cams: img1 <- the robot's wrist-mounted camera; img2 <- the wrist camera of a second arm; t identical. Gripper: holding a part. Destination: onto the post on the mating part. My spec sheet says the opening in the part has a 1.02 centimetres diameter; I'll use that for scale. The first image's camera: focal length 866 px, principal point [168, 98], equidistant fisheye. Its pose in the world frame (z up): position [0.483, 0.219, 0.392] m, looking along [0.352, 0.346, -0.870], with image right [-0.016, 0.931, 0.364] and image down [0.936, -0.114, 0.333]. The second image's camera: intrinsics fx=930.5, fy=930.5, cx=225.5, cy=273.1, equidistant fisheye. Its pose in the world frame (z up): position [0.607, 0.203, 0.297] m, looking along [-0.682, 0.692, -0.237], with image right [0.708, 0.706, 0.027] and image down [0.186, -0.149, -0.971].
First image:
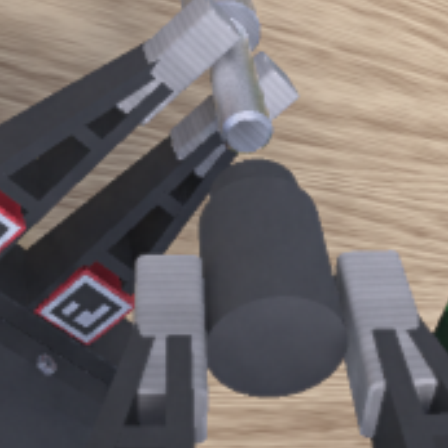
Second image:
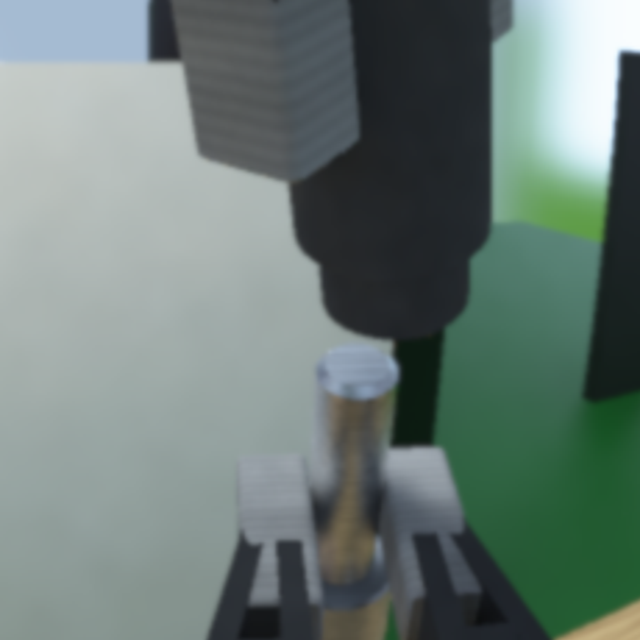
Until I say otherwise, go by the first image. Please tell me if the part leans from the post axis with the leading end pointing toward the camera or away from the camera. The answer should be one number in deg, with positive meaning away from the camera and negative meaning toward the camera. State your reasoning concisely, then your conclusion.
Leading end at [254, 195]
30 mm back along its center line: [270, 308]
If it were straight, that would be at [281, 320]
The difference has a component of 13.3 px toward the camera
At about 4.31 px/mm, that's 13.3 / 4.31 = 3.1 mm
Its rear end leans asin(3.1 / 30) = 6° that way, so its leading end points away from the camera
Answer: 6
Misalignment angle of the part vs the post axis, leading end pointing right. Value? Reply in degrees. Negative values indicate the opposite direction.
2
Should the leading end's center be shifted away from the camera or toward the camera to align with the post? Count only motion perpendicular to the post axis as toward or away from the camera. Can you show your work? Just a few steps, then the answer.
The first image: leading end at [254, 195], post at [247, 136]
The second image: leading end at [395, 295], post at [357, 364]
Let g be the gap along the axis, d the offset away from the first image's camera, and s the offset to the right in the first image
s ≈ -1.2 mm
In the first image it looks 10.7 mm out along the axis: 0.6 g + 0.8 d = 10.7
In the second image it looks 7.7 mm out along the axis: 0.76 g - 0.21 d + 0.61 s = 7.7
Solving: g = 12.3 mm, d = 4.2 mm
Answer: toward
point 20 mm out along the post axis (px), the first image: [263, 205]
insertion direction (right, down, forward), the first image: [-0.06, -0.55, 0.83]
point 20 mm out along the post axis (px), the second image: [367, 220]
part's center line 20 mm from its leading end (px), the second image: [387, 128]
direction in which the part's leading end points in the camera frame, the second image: [0.14, 0.82, 0.56]
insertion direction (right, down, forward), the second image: [0.03, 0.82, 0.57]
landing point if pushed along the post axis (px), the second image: [386, 380]
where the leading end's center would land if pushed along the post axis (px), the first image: [245, 154]
